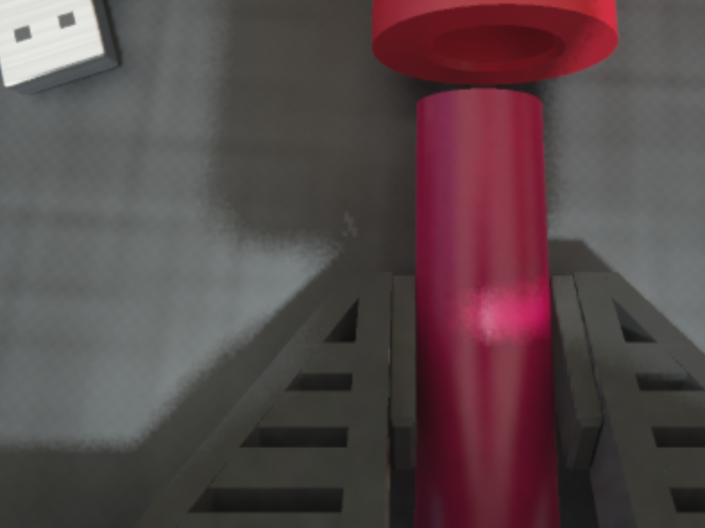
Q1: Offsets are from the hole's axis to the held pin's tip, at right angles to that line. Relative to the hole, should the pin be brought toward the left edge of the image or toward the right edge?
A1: It should be brought toward the right edge.

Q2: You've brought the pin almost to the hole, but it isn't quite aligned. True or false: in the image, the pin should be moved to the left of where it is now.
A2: False

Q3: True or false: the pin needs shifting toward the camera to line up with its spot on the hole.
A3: True

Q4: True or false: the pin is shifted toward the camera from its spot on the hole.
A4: False

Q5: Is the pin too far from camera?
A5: Yes
